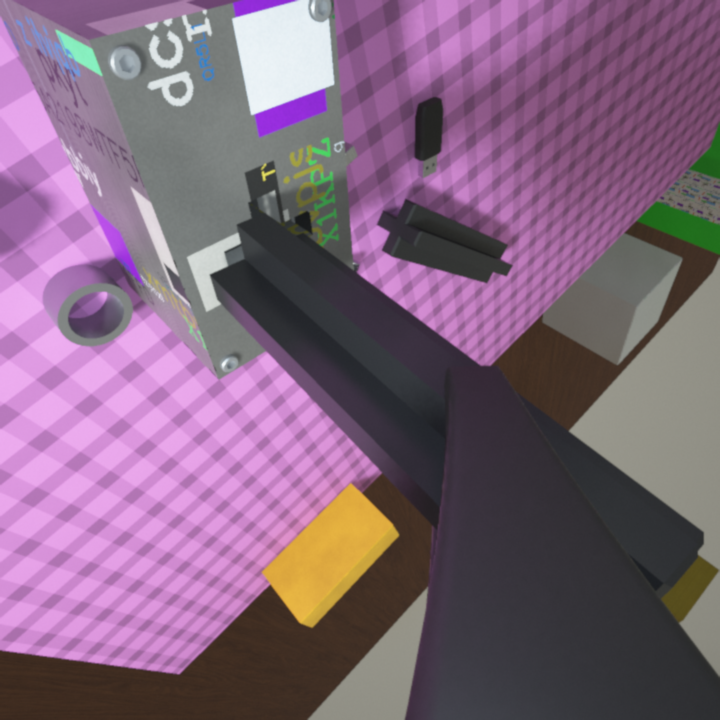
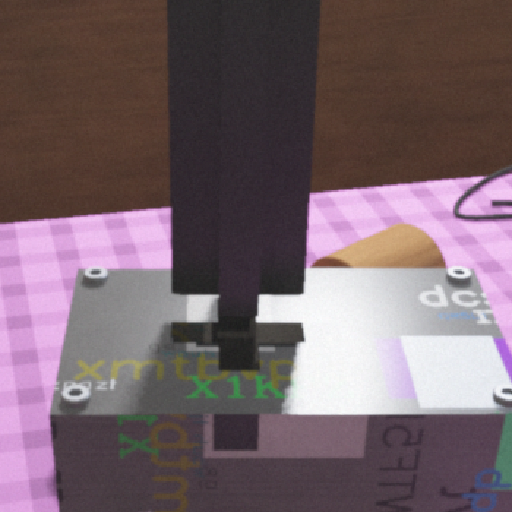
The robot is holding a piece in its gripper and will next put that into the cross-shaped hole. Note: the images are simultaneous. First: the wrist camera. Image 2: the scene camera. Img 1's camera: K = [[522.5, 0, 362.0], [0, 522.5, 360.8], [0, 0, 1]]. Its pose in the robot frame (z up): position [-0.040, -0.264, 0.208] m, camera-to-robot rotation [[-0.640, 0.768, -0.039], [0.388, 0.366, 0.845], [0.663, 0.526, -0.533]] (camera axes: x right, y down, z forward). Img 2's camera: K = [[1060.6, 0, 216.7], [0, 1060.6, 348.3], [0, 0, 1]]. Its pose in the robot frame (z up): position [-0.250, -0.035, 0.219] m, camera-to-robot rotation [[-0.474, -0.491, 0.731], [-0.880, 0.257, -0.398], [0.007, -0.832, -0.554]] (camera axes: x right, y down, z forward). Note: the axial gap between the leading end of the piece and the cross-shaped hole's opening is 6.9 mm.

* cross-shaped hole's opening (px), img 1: (271, 242)
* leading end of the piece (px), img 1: (259, 263)
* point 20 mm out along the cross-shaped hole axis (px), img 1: (308, 269)
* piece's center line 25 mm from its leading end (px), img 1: (303, 302)
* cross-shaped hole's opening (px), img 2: (237, 332)
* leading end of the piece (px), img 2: (237, 289)
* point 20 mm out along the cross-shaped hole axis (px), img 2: (239, 261)
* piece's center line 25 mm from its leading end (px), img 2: (239, 196)
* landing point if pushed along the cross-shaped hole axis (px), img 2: (237, 312)
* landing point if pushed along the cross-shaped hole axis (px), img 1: (246, 254)

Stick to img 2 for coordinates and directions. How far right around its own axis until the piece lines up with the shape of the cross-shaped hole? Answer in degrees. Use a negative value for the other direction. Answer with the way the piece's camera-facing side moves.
1

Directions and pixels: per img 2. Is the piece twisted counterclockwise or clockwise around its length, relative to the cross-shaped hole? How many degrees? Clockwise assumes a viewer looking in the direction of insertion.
1° clockwise

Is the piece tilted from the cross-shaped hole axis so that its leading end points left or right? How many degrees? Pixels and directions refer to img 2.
0°

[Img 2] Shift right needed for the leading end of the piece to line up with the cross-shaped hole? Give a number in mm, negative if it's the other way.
0.2

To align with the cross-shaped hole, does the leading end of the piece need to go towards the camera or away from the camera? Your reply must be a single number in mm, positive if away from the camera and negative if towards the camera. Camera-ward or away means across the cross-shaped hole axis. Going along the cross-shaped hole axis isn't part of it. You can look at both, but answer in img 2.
-9.4

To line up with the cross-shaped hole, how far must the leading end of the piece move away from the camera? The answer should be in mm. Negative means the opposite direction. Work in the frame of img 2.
-9.4

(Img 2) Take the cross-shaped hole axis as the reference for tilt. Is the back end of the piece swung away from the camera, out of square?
Yes

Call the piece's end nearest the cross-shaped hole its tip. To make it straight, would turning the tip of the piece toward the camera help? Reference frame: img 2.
No
